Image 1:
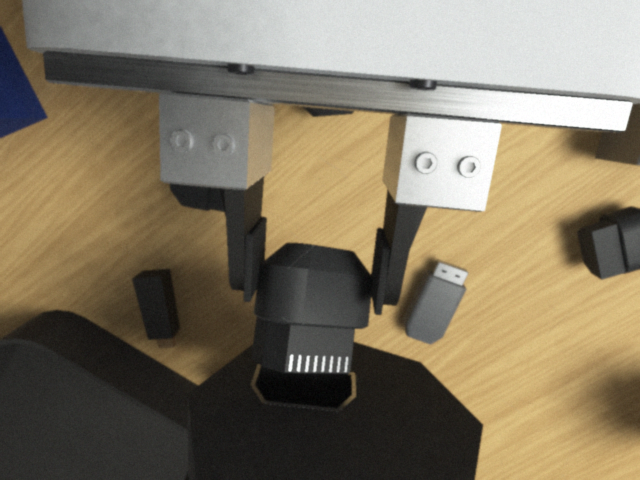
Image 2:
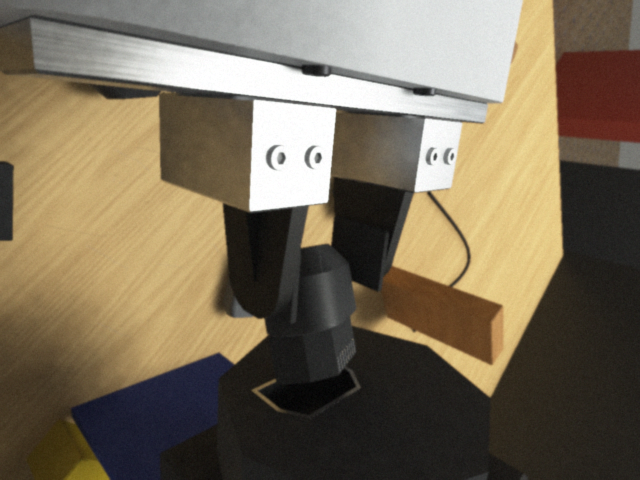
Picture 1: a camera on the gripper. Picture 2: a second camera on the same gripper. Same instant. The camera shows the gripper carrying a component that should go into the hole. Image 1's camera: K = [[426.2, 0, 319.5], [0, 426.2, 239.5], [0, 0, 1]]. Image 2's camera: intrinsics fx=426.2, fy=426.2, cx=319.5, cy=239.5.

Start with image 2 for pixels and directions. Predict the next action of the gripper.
Swing the component's tail end 15° right and 16° to the near side, pivoting on its leading end. Turn it 27° clockwise, as seen from its tail end. Move the component 1.6 mm left and 1.1 mm to the far side. Then push it straight in.
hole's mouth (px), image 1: [303, 386]
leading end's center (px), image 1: [306, 366]
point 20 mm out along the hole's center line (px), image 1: [309, 314]
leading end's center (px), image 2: [321, 365]
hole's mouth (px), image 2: [313, 385]
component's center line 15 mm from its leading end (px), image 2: [311, 305]
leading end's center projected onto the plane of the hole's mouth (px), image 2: [319, 389]
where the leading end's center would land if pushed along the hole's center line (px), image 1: [303, 391]

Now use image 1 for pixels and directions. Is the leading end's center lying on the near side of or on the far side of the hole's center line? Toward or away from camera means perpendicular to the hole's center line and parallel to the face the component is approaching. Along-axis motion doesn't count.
near side
